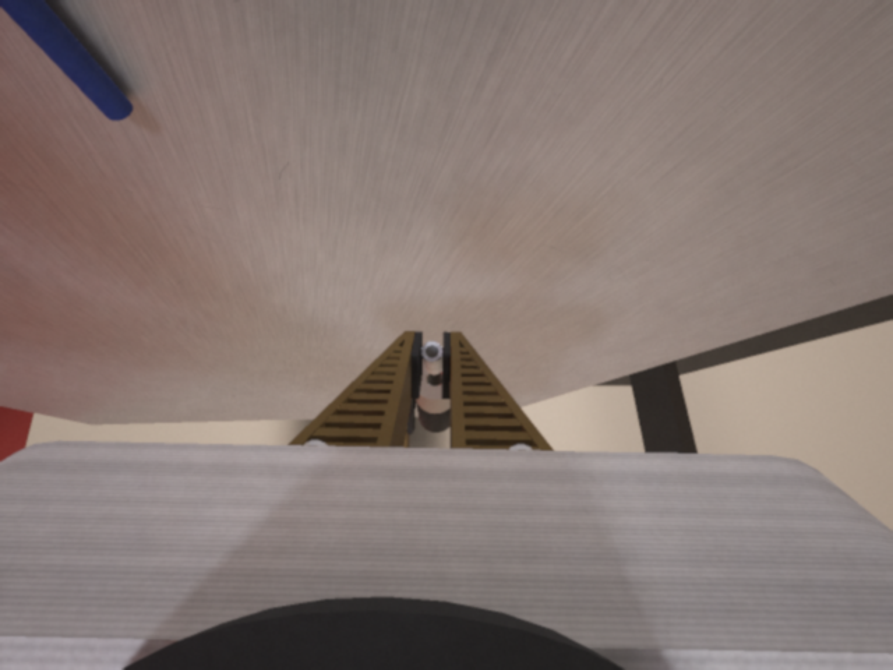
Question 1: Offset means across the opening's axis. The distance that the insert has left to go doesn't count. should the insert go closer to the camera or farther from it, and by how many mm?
farther from the camera, 4 mm
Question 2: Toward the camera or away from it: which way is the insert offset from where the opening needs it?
Toward
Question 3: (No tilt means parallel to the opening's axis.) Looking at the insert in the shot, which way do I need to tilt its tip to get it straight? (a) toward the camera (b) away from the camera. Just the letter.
a
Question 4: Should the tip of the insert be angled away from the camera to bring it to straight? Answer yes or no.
no
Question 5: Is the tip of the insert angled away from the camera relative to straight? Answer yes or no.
yes
